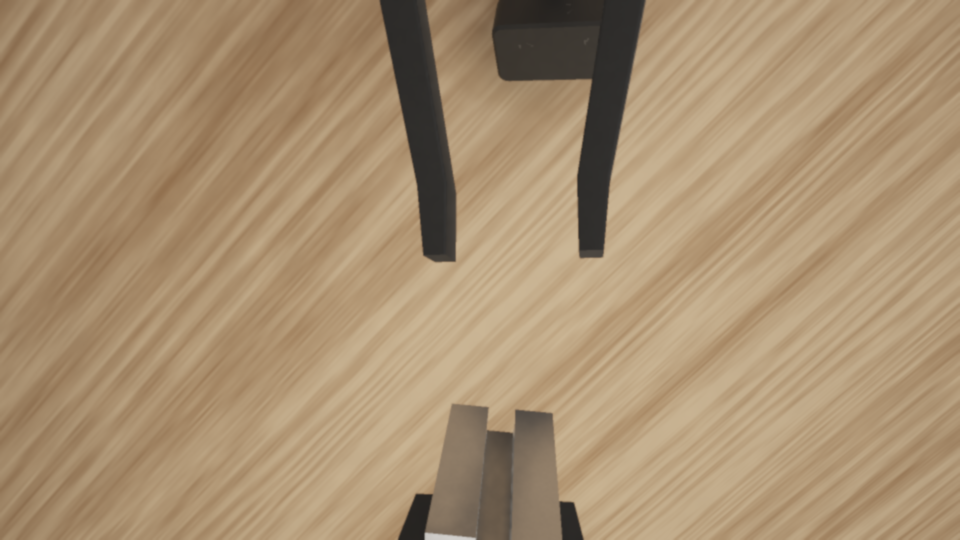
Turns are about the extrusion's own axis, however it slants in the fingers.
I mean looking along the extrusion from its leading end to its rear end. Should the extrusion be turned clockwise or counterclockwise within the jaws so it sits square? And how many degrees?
Clockwise, 3°
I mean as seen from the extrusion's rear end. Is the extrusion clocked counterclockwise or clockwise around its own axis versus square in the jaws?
Clockwise
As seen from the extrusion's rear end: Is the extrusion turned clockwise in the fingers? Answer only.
Yes
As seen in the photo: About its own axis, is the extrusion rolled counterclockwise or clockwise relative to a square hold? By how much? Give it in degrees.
Clockwise, 3°
